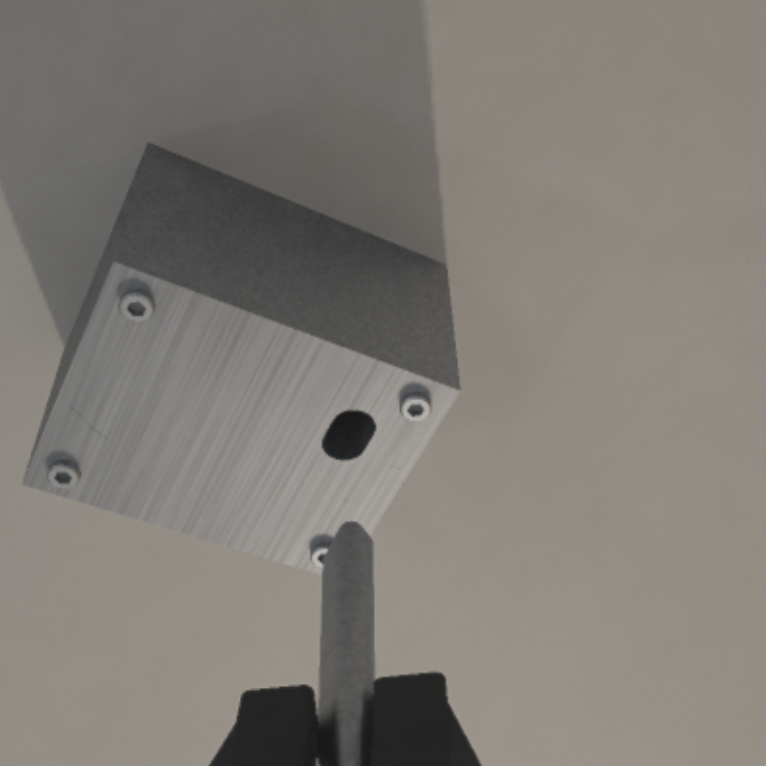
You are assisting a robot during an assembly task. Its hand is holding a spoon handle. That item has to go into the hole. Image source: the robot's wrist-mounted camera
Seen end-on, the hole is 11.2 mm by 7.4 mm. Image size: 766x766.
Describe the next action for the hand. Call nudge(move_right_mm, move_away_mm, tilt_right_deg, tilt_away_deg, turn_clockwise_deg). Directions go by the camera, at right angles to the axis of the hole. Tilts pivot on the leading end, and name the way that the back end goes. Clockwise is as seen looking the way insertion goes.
nudge(0.0, -0.4, 0, 0, 0)

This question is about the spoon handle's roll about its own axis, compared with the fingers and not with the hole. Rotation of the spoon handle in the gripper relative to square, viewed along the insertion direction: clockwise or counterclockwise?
Clockwise

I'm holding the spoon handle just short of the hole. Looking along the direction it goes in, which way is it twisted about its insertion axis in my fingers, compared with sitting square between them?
Clockwise
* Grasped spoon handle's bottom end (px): (348, 534)
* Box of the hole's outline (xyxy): [321, 409, 376, 460]
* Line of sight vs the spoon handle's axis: 43.4°
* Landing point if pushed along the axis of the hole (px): (348, 437)
